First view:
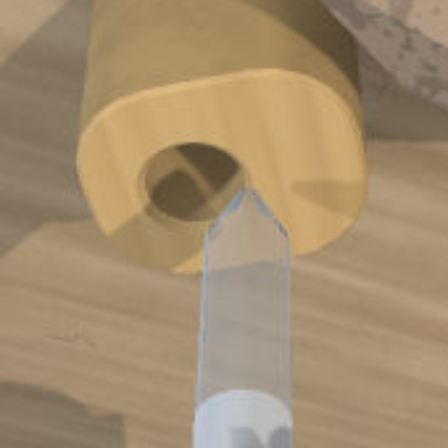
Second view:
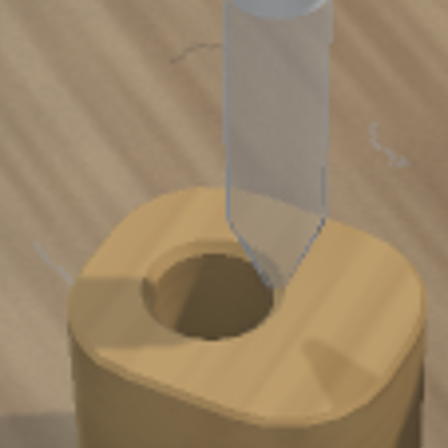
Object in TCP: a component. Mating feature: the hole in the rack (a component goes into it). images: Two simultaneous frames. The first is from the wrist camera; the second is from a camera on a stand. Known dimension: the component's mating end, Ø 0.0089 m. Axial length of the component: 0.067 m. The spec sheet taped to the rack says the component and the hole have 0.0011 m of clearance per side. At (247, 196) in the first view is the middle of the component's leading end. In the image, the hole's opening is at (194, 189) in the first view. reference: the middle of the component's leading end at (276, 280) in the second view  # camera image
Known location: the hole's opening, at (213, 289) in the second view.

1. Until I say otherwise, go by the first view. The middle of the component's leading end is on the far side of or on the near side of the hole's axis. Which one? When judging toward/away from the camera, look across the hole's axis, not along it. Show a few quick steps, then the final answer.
The first view: tip at (247, 196), hole at (194, 189)
The second view: tip at (276, 280), hole at (213, 289)
Let g be the gap along the axis, d the offset away from the first view's camera, and s the offset to the right in the first view
s ≈ 5.8 mm
In the first view it looks 0.5 mm out along the axis: 0.65 g + 0.76 d - 0.02 s = 0.5
In the second view it looks 0.7 mm out along the axis: 0.7 g - 0.52 d - 0.49 s = 0.7
Solving: g = 3.5 mm, d = -2.2 mm
=> near side
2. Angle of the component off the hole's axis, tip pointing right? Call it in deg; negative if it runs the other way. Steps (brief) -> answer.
Tip at (247, 196)
30 mm back along its center line: (243, 398)
If it were straight, that would be at (249, 406)
The difference has a component of 6.2 px left
At about 10.65 px/mm, that's 6.2 / 10.65 = 0.6 mm
Its tail end leans asin(0.6 / 30) = 1° that way, so its tip points right
=> 1
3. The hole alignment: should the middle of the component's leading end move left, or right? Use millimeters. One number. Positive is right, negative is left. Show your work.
Tip at (247, 196), hole at (194, 189)
Gap along the axis ≈ 3.4 mm
Pushed straight in, it lands at (247, 175)
Its miss has a component of 52.9 px right
Scale that way ≈ 9.06 px/mm
Offset = 52.9 / 9.06 = 5.8 mm
=> -5.8
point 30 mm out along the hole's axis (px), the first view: (188, 393)
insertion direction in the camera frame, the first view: [0.01, -0.78, 0.63]
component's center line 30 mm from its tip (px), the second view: (277, 14)
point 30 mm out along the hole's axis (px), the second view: (204, 37)
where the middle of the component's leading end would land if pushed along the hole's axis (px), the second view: (276, 306)
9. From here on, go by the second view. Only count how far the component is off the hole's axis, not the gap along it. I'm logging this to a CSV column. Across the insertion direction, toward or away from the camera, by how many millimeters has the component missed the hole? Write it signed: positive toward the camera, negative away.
2.4
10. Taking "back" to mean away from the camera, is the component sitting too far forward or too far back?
too far forward
